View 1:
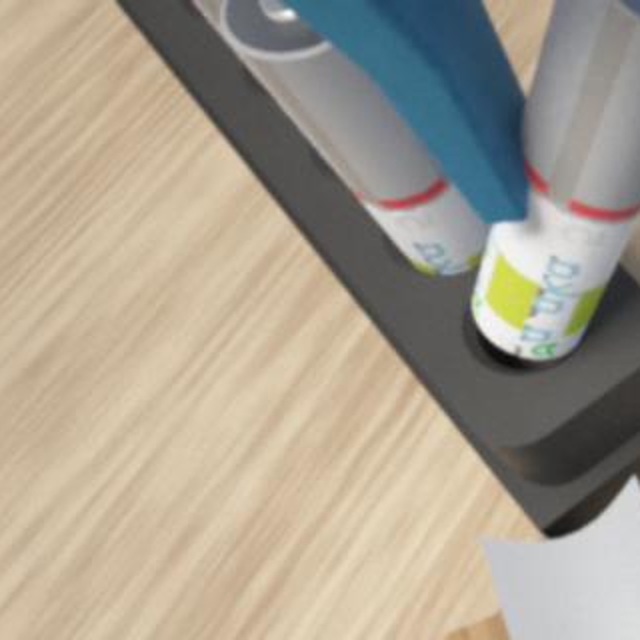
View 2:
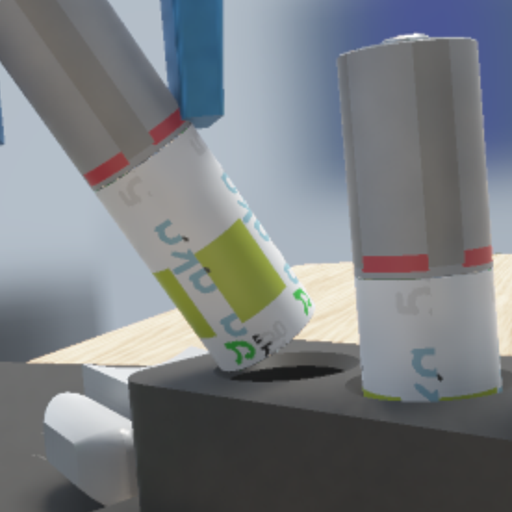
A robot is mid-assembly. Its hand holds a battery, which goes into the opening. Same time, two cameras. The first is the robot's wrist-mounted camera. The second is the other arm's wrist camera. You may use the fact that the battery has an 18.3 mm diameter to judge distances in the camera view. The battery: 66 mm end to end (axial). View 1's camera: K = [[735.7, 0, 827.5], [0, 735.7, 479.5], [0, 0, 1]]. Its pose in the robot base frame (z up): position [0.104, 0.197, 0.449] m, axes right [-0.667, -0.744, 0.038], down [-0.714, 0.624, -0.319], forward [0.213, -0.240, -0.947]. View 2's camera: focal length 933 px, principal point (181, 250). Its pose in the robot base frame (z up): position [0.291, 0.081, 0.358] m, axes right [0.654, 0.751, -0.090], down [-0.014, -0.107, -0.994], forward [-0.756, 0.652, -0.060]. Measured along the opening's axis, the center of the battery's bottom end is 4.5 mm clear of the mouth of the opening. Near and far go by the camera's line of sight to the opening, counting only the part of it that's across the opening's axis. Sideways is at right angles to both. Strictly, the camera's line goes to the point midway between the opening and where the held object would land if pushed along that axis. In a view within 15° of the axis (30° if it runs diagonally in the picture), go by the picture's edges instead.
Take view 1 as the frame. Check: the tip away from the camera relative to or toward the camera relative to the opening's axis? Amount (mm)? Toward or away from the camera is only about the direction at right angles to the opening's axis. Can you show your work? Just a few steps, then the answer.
View 1: tip at (529, 315), opening at (526, 318)
View 2: tip at (267, 336), opening at (286, 365)
Let g be the gap along the axis, d the offset away from view 1's camera, and s the offset to the right in view 1
s ≈ 0.7 mm
In view 1 it looks 0.2 mm out along the axis: 0.59 g + 0.81 d = 0.2
In view 2 it looks 4.8 mm out along the axis: 0.98 g - 0.15 d - 0.12 s = 4.8
Solving: g = 4.5 mm, d = -3.0 mm
Answer: Toward, 3.0 mm
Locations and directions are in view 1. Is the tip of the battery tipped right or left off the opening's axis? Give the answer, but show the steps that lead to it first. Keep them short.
Tip at (529, 315)
50 mm back along its center line: (616, 85)
If it were straight, that would be at (374, 77)
The difference has a component of 205.3 px right
At about 8.47 px/mm, that's 205.3 / 8.47 = 24.2 mm
Its tail end leans asin(24.2 / 50) = 29° that way, so its tip points left
Answer: Left
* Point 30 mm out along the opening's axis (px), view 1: (453, 209)
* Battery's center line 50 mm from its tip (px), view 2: (84, 74)
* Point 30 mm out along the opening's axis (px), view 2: (269, 176)
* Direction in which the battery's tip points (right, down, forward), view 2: [0.57, 0.80, 0.19]
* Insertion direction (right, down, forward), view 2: [0.09, 0.99, 0.06]
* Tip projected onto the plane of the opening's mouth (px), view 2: (270, 364)
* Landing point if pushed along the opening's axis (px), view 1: (538, 328)
